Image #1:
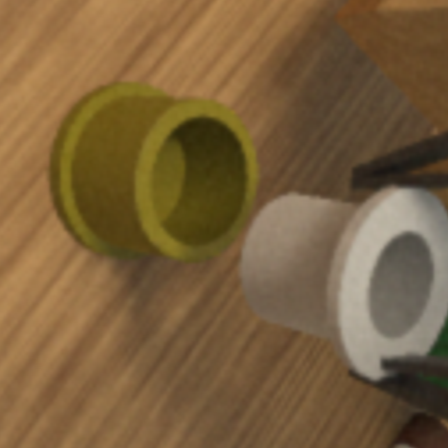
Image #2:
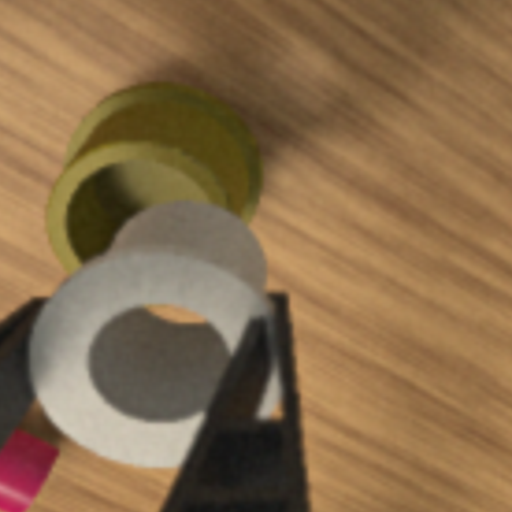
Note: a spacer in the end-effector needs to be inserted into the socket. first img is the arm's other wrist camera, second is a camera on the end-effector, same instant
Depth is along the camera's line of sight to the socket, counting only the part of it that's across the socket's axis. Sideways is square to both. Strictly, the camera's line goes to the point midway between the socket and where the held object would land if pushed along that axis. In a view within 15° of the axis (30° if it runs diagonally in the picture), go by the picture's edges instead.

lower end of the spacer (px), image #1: [286, 258]
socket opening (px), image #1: [201, 181]
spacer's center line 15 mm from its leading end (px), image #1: [370, 278]
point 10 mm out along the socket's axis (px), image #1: [247, 188]
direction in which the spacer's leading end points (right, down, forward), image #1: [-0.71, -0.18, 0.69]
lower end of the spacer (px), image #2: [188, 271]
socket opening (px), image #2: [141, 227]
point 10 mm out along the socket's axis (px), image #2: [125, 262]
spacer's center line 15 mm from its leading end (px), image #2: [168, 338]
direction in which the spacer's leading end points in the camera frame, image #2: [-0.13, -0.35, 0.93]
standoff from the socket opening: 17 mm
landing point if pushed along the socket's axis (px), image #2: [209, 210]
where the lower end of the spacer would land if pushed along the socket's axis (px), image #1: [204, 241]
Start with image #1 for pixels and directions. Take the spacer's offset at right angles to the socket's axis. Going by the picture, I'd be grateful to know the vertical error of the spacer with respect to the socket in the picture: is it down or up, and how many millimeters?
Down, 9 mm
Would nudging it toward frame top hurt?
No
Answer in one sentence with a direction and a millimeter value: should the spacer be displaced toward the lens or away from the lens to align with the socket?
It should be displaced 3 mm toward the lens.
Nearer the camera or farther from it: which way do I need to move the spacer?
Nearer the camera.
